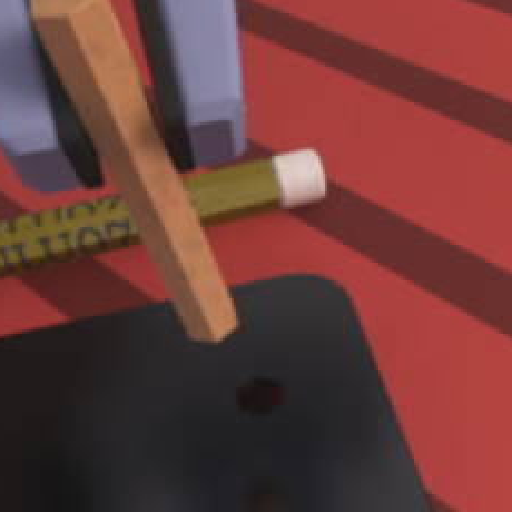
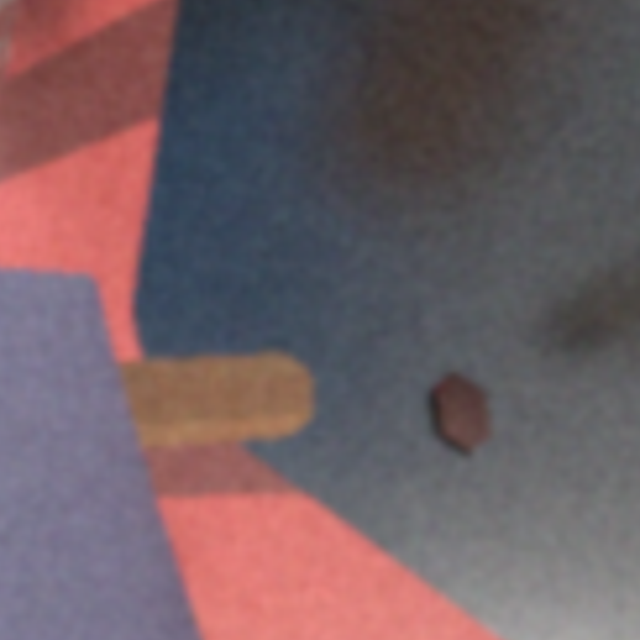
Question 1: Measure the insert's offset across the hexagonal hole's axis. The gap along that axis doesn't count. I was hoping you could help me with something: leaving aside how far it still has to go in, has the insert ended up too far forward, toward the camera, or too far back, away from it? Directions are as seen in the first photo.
forward
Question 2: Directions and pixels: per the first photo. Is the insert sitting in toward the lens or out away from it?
in
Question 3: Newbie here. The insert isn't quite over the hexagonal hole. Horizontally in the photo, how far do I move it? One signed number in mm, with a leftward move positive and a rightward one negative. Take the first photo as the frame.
-4 mm
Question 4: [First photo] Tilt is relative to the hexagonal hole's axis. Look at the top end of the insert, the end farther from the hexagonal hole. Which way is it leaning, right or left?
Left
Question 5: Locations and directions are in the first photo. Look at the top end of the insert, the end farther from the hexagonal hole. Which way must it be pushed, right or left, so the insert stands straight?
Right
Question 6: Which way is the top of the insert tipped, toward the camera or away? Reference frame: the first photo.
toward
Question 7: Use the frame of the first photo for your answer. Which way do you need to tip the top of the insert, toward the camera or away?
away
